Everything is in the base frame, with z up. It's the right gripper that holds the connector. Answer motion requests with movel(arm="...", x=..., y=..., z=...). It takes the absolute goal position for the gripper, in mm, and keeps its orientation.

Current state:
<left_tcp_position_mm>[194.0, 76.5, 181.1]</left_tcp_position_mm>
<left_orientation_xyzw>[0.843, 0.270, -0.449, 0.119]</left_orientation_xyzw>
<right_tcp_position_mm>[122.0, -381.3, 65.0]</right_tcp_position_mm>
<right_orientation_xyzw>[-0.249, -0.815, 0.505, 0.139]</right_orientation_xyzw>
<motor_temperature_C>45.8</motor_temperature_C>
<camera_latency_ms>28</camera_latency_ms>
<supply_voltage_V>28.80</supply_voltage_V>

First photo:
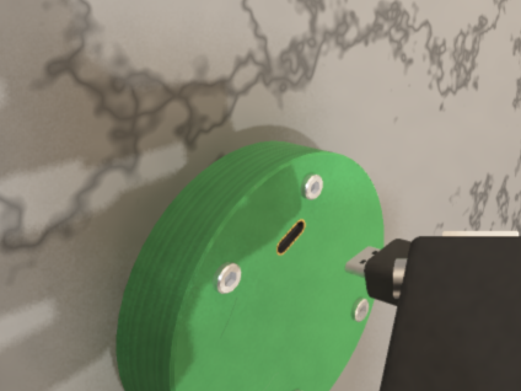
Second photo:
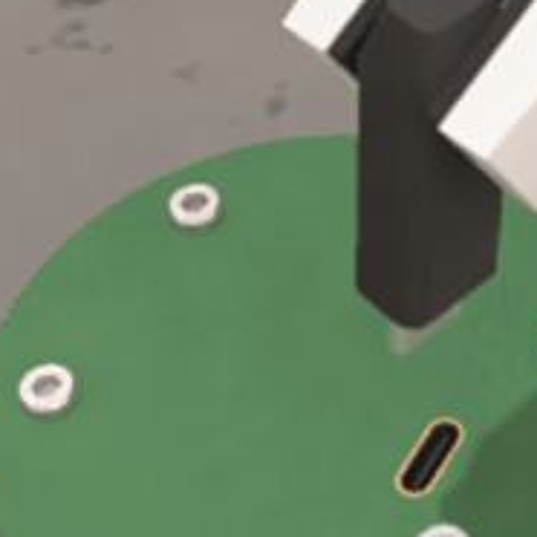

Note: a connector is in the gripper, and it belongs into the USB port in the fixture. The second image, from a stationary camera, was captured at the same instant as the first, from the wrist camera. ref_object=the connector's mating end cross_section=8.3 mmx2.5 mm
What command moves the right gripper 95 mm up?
movel(arm="right", x=122.0, y=-381.3, z=160.0)
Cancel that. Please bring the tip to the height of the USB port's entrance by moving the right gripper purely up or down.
movel(arm="right", x=122.0, y=-381.3, z=45.5)
